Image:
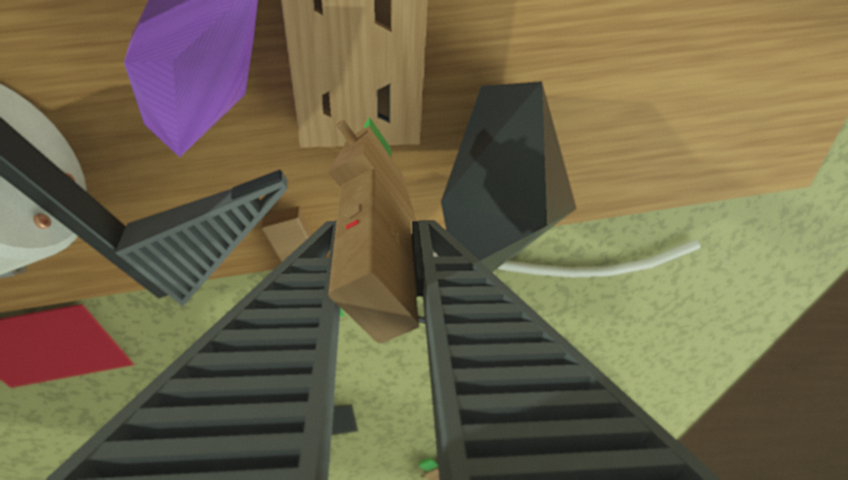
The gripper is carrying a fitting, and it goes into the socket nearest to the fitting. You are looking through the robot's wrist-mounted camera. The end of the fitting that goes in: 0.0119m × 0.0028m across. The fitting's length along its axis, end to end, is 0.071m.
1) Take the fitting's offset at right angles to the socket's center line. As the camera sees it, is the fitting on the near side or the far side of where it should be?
the near side
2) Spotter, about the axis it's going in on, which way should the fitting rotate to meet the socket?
Clockwise
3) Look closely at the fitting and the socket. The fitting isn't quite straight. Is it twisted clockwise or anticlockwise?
anticlockwise
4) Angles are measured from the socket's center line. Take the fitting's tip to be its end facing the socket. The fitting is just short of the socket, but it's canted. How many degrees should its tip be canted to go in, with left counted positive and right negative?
+4°
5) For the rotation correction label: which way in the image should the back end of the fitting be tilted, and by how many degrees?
Right, 4°
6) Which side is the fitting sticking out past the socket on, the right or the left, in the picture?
left
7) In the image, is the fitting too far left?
Yes
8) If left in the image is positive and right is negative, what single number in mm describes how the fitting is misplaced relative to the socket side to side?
+4 mm
